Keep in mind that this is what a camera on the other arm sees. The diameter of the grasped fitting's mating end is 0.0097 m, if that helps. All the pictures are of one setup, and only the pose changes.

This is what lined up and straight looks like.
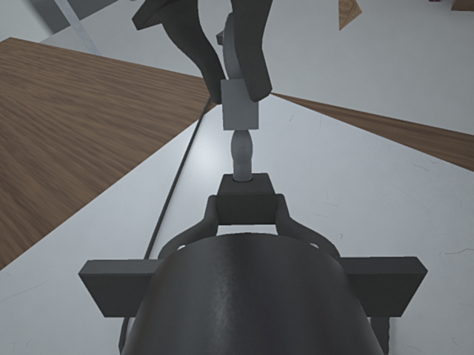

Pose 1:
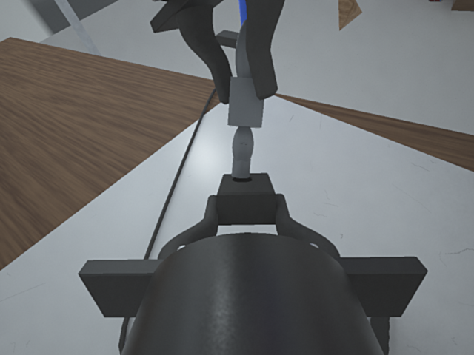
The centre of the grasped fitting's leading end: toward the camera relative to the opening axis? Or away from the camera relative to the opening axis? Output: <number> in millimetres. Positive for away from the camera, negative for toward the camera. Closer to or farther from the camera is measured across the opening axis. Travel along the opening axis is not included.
2.2
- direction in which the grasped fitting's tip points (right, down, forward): [-0.08, 0.98, 0.19]
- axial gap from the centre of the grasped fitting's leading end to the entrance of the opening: 0.8 mm

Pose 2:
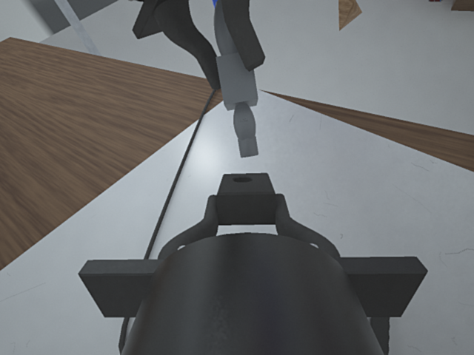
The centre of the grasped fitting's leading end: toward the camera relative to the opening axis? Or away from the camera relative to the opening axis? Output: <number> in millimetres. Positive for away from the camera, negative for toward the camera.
2.7
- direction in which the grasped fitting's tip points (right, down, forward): [0.17, 0.98, 0.14]
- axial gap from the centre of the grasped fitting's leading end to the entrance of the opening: 11.6 mm

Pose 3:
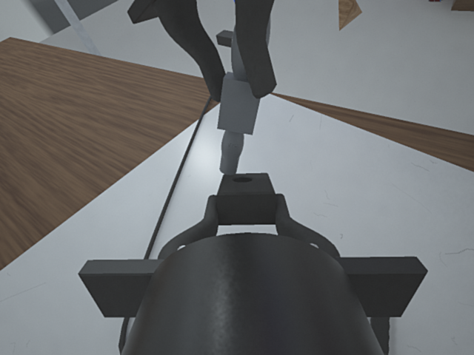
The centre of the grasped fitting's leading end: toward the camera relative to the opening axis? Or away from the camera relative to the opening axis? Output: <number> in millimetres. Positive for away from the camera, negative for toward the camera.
5.6
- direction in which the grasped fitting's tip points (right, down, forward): [-0.17, 0.83, 0.53]
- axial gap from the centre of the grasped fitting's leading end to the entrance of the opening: 3.5 mm

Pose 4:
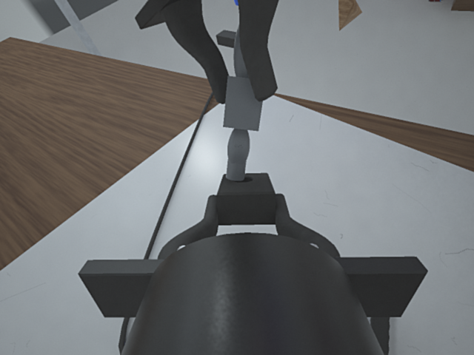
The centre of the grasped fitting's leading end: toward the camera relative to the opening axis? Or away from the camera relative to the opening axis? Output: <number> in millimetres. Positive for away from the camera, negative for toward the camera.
-0.5
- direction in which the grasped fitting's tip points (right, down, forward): [-0.12, 0.95, 0.29]
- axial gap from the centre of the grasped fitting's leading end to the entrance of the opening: 0.8 mm

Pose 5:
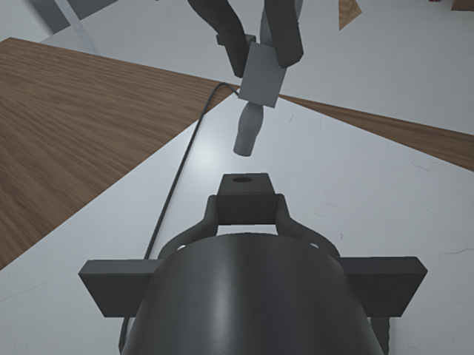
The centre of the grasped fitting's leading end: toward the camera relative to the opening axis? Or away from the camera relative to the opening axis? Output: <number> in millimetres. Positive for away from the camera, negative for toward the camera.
0.2
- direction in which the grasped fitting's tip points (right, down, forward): [-0.25, 0.87, 0.42]
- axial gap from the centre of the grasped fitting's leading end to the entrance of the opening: 13.9 mm

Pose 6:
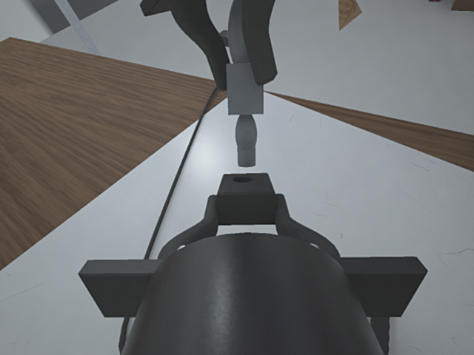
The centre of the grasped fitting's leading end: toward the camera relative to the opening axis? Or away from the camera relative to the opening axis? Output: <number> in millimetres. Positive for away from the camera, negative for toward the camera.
3.0
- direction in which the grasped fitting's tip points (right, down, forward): [0.03, 0.96, 0.29]
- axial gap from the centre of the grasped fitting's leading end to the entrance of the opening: 6.7 mm
